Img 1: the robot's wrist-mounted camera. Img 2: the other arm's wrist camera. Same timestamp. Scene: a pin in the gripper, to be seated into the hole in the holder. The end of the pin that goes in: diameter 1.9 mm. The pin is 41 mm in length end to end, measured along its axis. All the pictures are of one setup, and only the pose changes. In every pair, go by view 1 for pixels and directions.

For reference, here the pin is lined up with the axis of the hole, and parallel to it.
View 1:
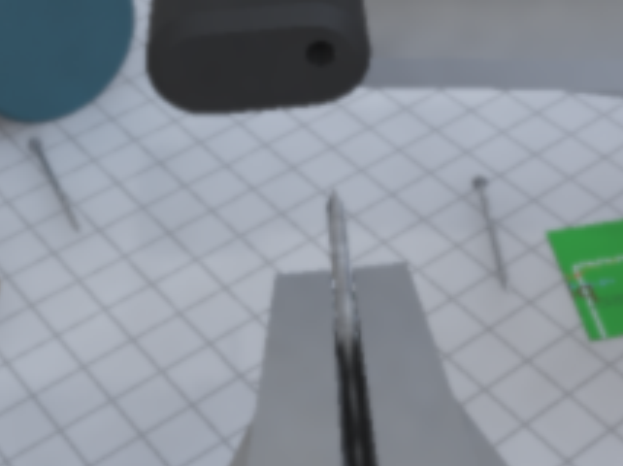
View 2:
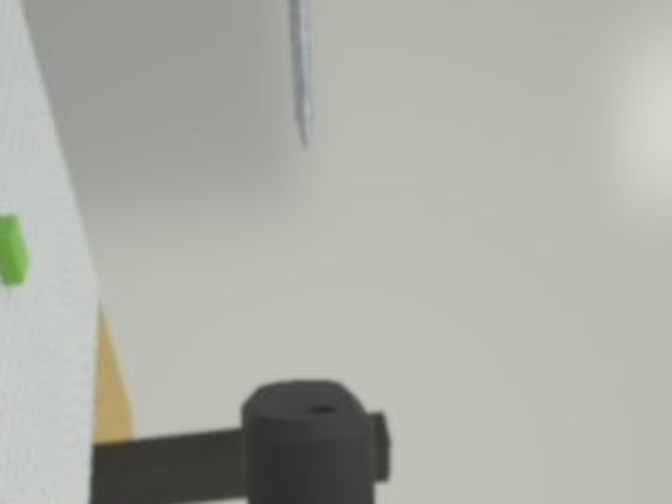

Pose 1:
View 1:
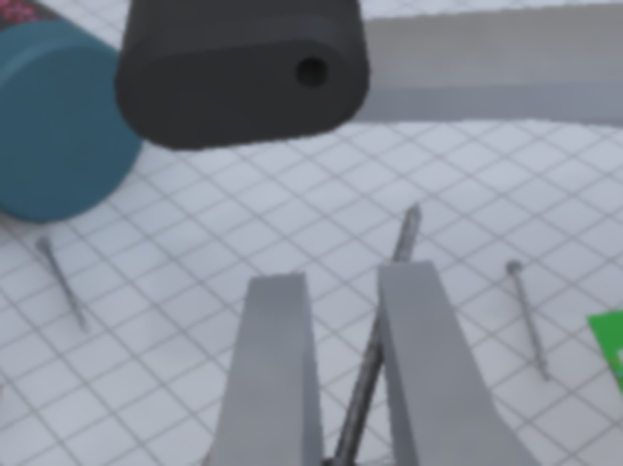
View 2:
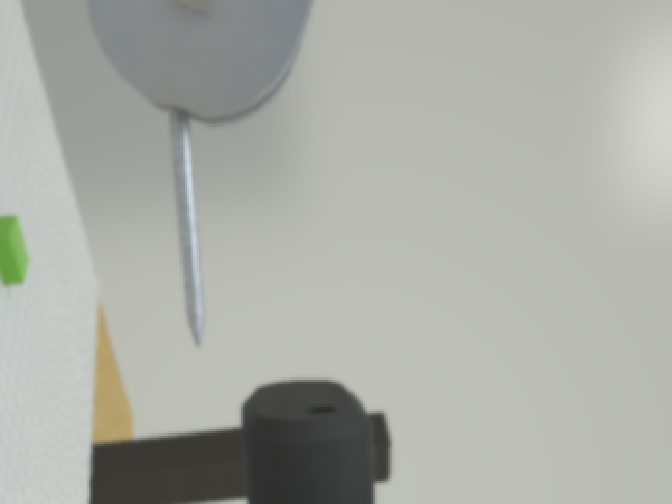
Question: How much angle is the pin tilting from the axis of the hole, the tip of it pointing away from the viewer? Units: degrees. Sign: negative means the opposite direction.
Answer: 0
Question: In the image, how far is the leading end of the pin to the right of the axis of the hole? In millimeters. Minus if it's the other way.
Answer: 9.2
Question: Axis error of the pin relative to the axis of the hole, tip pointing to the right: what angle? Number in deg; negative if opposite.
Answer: 15
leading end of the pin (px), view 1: (417, 202)
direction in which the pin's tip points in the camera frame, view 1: [0.18, -0.57, 0.80]

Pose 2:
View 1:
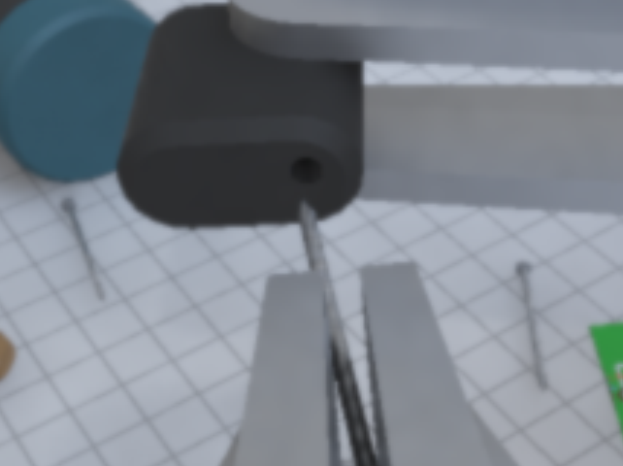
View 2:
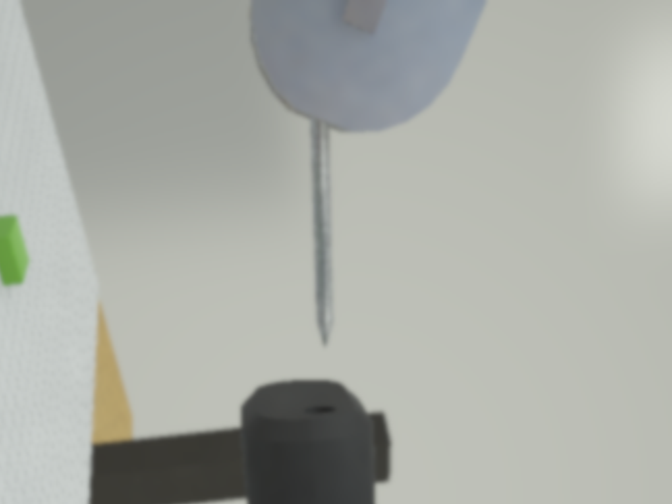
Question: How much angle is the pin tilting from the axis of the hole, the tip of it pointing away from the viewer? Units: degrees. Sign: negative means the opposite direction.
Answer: 2
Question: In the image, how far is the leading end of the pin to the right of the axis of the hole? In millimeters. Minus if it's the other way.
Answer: -0.2
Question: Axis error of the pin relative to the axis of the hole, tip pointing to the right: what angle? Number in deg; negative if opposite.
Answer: -10
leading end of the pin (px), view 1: (303, 201)
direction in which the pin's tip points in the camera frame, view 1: [-0.19, -0.59, 0.78]
